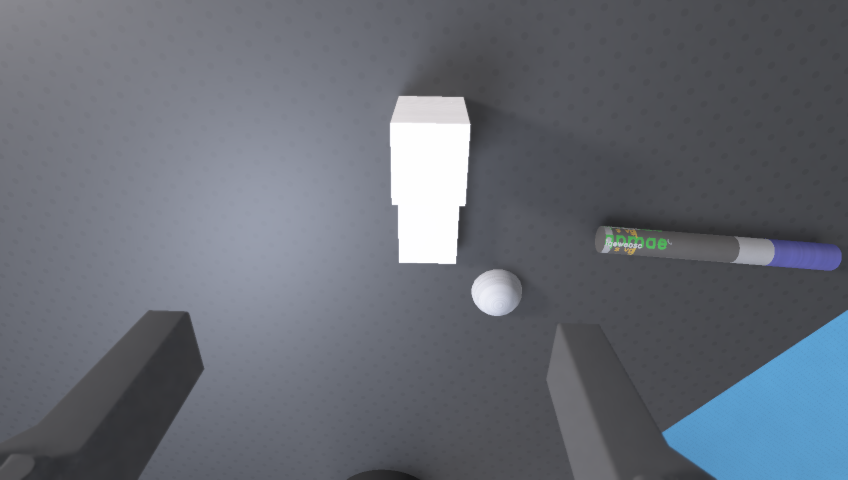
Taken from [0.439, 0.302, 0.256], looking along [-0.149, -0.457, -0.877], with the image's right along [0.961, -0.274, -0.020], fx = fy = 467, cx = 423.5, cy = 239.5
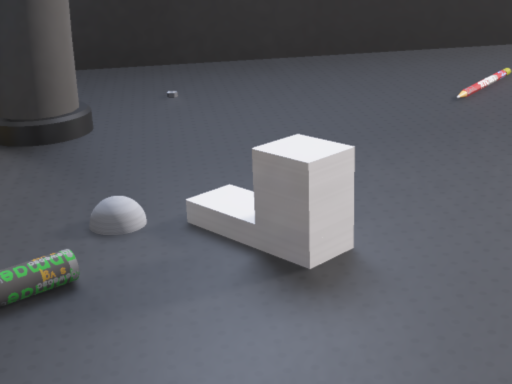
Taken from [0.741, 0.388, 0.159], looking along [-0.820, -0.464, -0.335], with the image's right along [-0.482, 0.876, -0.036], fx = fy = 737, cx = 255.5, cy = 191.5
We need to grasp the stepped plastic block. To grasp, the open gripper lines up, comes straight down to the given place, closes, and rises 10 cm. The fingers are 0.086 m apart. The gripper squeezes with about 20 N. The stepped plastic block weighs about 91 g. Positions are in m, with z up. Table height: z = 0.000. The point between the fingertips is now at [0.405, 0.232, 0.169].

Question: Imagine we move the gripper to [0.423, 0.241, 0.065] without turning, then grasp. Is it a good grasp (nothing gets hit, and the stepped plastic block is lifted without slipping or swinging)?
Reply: No.

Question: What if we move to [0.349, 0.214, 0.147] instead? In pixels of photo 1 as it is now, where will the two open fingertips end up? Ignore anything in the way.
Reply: [99, 370] and [368, 378]

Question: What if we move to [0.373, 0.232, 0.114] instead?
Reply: [187, 255] and [428, 262]
